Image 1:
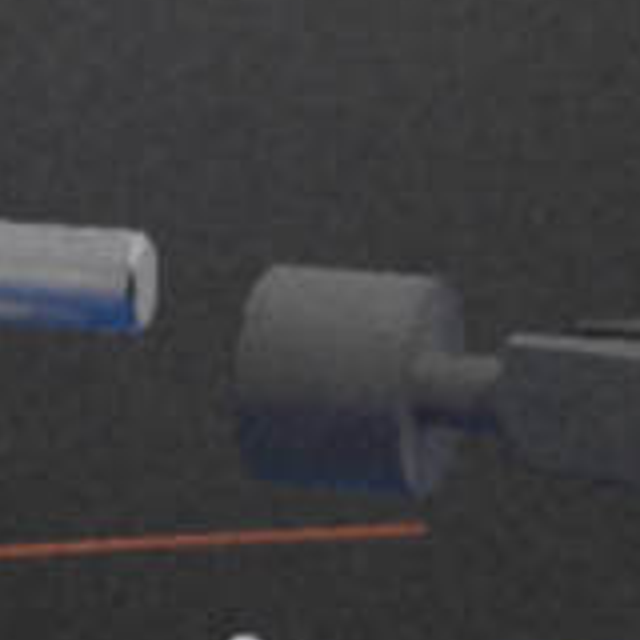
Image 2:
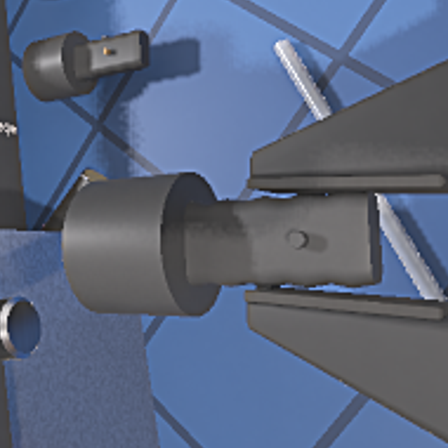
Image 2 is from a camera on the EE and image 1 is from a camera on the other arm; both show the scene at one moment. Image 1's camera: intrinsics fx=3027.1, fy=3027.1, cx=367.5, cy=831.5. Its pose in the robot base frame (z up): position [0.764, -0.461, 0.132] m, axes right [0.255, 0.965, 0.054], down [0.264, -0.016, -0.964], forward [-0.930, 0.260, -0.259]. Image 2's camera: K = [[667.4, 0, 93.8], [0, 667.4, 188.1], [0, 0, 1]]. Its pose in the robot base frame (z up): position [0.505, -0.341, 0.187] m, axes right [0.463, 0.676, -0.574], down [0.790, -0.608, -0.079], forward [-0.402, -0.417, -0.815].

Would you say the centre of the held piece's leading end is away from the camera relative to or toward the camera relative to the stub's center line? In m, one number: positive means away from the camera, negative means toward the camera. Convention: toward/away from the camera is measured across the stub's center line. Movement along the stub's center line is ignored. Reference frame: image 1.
0.0118
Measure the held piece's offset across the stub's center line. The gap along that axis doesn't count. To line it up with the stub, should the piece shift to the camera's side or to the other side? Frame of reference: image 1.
the camera's side
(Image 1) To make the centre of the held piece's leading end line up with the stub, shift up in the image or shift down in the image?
up
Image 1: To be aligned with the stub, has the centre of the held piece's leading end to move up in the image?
yes
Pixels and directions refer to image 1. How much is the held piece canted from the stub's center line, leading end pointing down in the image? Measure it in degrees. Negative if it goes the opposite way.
-1
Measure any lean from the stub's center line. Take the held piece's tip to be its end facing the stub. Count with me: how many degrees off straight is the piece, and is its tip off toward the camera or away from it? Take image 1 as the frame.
8 degrees, away from the camera.
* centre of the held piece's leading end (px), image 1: (270, 373)
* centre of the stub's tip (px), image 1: (146, 283)
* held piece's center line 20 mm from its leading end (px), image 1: (462, 391)
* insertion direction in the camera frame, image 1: [-0.98, -0.10, 0.16]
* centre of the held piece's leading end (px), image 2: (101, 246)
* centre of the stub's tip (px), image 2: (24, 326)
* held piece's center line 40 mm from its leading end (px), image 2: (360, 238)
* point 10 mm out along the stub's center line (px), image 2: (75, 319)
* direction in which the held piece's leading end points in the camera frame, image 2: [-0.82, 0.08, 0.57]
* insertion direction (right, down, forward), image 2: [-0.81, 0.22, 0.55]
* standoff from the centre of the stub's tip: 0.0102 m
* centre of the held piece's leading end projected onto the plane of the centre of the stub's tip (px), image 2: (52, 256)
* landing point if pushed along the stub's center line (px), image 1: (170, 366)
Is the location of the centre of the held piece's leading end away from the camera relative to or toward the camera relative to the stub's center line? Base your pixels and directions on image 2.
away
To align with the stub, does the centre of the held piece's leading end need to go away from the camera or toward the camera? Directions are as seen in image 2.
toward
